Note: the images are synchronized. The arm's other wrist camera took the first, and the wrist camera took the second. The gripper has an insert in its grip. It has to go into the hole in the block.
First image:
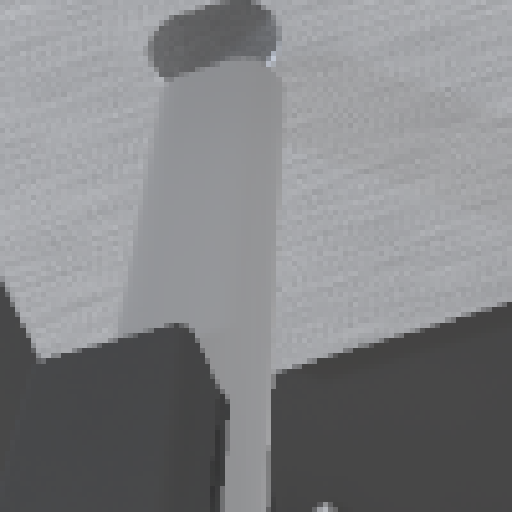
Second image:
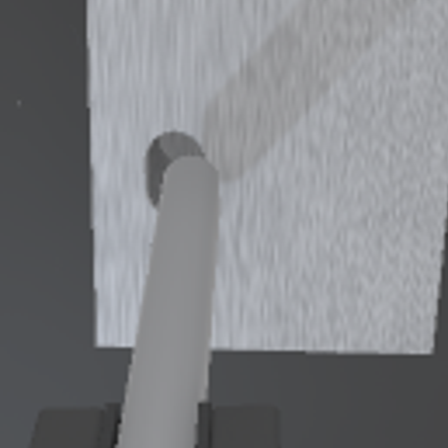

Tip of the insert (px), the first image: [221, 100]
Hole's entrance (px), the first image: [214, 46]
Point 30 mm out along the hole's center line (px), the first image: [226, 143]
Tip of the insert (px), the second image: [192, 195]
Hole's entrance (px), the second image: [175, 174]
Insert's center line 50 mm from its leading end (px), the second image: [175, 332]
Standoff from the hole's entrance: 9.5 mm
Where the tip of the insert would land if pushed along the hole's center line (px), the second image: [194, 178]
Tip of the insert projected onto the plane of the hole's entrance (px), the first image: [217, 71]
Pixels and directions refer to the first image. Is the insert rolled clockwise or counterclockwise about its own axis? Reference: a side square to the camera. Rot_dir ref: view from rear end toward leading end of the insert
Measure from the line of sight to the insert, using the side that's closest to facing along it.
Counterclockwise
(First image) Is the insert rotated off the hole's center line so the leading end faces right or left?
Right
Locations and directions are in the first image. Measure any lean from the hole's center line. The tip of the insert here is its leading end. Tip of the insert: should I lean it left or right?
Left.
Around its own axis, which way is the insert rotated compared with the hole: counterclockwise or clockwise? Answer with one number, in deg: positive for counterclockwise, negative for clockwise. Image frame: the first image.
3
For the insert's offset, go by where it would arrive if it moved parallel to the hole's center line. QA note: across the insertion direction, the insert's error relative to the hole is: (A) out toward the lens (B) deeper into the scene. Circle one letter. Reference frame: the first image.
B
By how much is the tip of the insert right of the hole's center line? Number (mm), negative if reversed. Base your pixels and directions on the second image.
4.3
